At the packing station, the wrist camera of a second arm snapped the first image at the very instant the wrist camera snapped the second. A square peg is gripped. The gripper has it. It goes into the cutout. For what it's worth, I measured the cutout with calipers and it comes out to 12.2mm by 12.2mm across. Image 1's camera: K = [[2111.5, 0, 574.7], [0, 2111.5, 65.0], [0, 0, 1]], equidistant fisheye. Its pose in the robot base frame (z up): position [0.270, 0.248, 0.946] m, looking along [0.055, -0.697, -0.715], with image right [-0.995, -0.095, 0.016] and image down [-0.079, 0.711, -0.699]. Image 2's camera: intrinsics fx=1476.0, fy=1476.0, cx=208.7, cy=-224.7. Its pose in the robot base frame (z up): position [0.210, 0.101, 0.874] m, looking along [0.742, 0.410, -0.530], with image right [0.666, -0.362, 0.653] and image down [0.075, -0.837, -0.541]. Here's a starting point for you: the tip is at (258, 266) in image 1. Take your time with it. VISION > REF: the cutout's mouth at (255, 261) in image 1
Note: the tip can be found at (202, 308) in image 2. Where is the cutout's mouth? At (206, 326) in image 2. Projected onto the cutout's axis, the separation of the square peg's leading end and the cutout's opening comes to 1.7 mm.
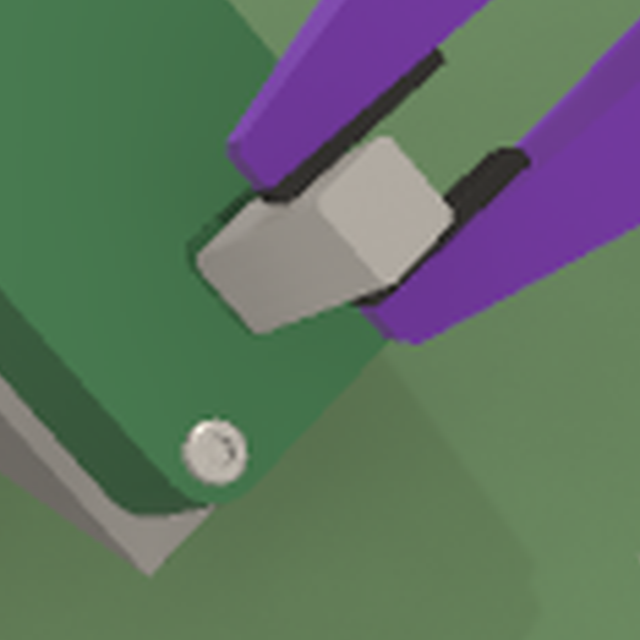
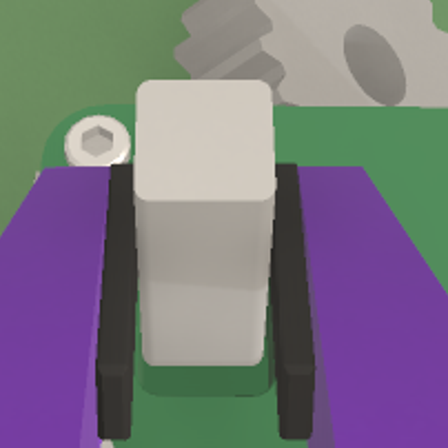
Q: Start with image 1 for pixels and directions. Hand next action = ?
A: Move the square peg 0.6 mm up in the image and 0.8 mm farther from the camera. Then guide it straight in.
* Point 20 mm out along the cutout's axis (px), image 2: (208, 214)
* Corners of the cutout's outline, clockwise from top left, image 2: (141, 263), (271, 264), (275, 394), (136, 393)
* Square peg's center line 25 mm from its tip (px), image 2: (204, 159)
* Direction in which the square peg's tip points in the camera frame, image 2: [-0.01, 0.72, 0.70]
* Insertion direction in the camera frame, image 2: [-0.01, 0.72, 0.70]
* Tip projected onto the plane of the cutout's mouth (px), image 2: (202, 316)
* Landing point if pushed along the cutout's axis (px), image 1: (251, 269)

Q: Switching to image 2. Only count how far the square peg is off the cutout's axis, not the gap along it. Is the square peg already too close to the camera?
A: No

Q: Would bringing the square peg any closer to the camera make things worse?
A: No
